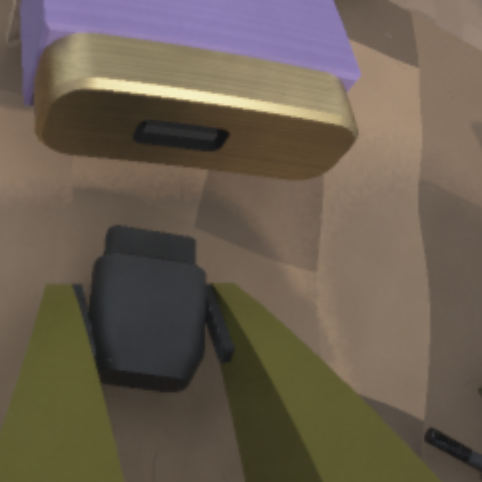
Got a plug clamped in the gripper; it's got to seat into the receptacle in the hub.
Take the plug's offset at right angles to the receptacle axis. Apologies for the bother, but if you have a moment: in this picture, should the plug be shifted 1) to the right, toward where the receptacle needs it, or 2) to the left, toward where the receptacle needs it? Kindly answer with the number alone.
1

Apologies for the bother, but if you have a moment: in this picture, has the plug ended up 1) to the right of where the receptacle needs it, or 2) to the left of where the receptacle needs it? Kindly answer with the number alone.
2

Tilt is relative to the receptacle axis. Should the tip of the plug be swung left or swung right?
It should be swung left.

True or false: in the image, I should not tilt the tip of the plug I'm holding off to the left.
False

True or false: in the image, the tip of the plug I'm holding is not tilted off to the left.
True

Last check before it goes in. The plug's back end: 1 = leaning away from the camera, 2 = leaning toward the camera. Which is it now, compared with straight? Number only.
2

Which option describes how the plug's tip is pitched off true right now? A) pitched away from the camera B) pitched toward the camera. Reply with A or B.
A

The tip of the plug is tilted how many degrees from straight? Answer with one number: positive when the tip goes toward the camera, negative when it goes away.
-3°

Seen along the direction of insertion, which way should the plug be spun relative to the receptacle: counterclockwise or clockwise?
It should be spun clockwise.

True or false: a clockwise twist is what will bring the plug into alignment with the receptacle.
True

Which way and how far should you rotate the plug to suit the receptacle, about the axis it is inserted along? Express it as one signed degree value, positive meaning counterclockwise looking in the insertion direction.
-5°

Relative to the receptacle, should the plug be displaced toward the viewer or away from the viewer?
Toward the viewer

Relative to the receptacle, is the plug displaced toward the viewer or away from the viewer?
Away from the viewer

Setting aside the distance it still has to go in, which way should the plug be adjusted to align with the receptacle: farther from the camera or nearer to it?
Nearer
